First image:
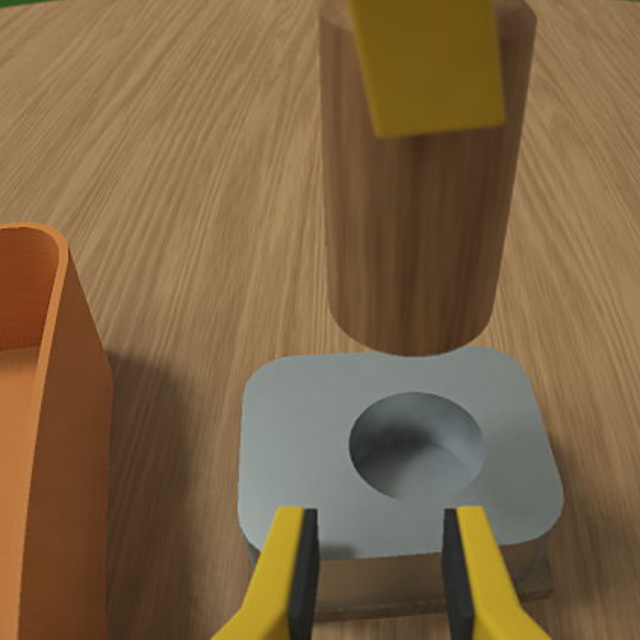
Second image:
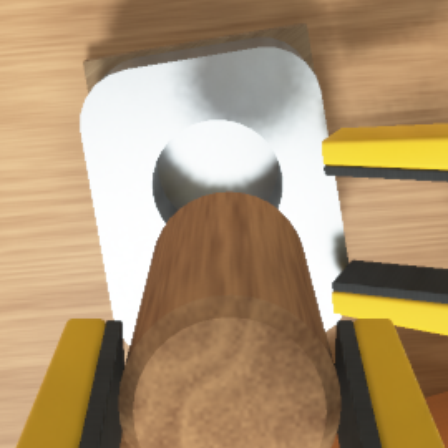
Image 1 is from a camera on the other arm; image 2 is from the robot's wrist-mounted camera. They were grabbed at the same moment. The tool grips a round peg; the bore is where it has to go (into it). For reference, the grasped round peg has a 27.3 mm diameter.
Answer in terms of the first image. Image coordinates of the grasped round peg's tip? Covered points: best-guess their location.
(410, 305)

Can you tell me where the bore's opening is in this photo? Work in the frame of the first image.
(417, 444)

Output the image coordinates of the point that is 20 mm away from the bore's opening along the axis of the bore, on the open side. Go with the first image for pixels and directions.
(423, 383)

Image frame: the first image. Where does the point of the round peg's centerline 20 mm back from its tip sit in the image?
(416, 206)

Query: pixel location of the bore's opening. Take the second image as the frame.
(217, 185)

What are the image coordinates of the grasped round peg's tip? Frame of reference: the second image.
(228, 264)

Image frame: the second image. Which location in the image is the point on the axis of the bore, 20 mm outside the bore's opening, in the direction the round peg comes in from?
(216, 209)

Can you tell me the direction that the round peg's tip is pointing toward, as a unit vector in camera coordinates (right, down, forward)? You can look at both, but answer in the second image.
[0.00, -0.06, 1.00]

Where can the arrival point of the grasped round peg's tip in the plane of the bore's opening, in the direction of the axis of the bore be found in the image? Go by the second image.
(228, 200)

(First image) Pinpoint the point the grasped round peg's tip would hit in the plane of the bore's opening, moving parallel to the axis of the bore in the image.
(399, 452)

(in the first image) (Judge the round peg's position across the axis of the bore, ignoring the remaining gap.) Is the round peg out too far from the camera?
No

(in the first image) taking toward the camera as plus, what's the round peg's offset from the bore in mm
+2.5 mm

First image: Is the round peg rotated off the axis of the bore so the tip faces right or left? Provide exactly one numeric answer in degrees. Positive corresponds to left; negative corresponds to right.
0

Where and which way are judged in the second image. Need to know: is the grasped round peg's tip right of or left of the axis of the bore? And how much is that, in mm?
2.4 mm right

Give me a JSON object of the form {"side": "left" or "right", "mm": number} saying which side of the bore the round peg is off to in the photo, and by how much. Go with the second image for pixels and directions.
{"side": "right", "mm": 2.4}
